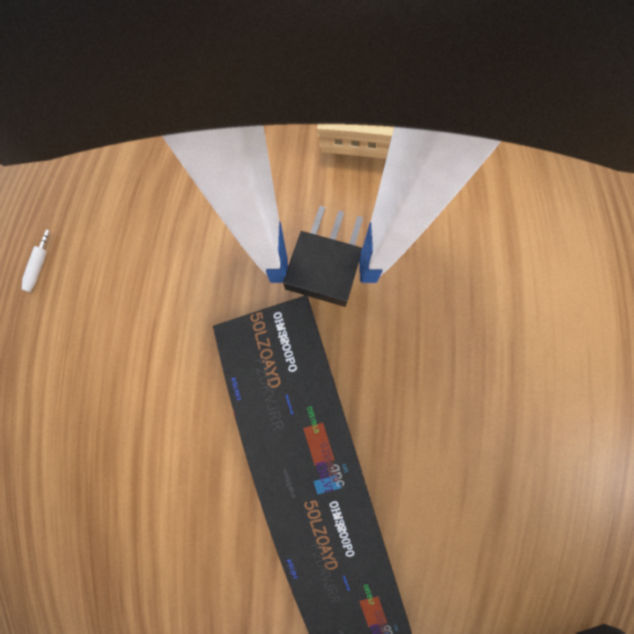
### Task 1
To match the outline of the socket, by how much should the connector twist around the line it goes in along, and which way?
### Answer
Anticlockwise, 6°.
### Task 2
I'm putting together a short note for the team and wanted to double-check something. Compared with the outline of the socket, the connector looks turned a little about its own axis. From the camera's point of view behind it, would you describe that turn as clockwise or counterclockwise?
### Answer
Clockwise
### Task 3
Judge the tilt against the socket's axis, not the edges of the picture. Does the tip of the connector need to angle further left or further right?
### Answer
Further left
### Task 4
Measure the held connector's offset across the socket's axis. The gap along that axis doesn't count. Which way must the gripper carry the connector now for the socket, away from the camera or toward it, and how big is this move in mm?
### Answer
Away from the camera, 2.4 mm.
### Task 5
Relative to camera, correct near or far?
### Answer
Far
